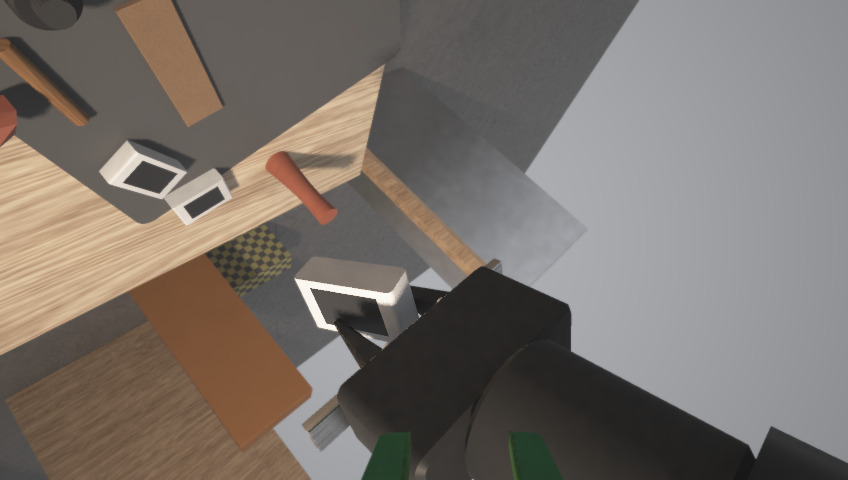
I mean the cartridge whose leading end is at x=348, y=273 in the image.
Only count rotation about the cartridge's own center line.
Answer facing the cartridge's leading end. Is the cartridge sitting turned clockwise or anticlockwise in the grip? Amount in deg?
anticlockwise, 22.5 deg
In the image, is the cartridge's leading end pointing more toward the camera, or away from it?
toward
